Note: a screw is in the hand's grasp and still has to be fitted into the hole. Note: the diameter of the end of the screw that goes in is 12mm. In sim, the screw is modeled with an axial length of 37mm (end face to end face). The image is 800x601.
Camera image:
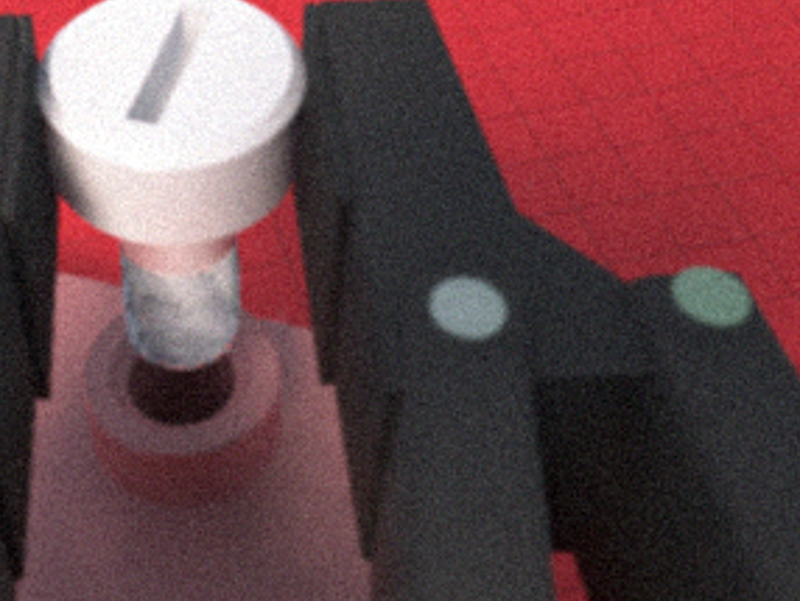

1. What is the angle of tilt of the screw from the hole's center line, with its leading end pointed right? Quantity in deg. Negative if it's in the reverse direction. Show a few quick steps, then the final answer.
Leading end at [182, 325]
30 mm back along its center line: [173, 120]
If it were straight, that would be at [160, 115]
The difference has a component of 12.1 px right
At about 11.32 px/mm, that's 12.1 / 11.32 = 1.1 mm
Its back end leans asin(1.1 / 30) = 2° that way, so its leading end points left
=> -2
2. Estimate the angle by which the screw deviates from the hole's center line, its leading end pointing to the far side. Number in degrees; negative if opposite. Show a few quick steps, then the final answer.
Leading end at [182, 325]
30 mm back along its center line: [173, 120]
If it were straight, that would be at [160, 115]
The difference has a component of 6.3 px to the near side
At about 7.55 px/mm, that's 6.3 / 7.55 = 0.8 mm
Its back end leans asin(0.8 / 30) = 2° that way, so its leading end points to the far side
=> +2
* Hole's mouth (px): [180, 369]
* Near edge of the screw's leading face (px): [187, 370]
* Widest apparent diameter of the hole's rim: 111 px
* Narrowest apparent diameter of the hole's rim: 90 px
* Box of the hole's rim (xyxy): [125, 325, 235, 416]
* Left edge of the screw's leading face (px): [128, 330]
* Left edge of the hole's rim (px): [125, 375]
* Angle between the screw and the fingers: 90°
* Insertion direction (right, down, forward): [0.05, 0.73, 0.69]
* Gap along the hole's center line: 12.7 mm
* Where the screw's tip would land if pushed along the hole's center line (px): [189, 394]
